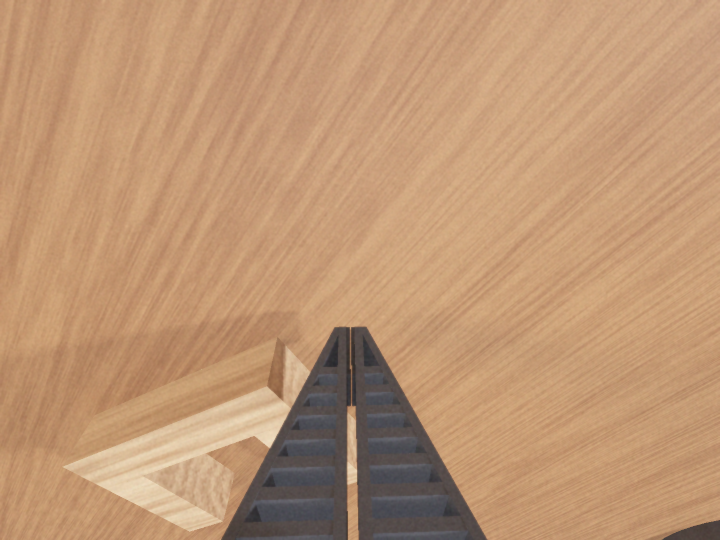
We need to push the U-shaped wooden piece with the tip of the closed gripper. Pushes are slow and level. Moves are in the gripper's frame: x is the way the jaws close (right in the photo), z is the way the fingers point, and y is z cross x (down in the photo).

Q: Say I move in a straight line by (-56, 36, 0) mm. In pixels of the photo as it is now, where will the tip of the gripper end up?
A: (216, 406)

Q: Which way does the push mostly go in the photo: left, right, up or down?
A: left

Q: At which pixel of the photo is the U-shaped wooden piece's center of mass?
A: (216, 438)

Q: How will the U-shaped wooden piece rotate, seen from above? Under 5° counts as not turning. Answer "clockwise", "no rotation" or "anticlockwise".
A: anticlockwise

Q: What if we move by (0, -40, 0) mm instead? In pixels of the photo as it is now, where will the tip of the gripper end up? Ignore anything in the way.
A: (349, 249)

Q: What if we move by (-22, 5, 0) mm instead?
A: (291, 353)

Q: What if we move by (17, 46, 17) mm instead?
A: (387, 385)
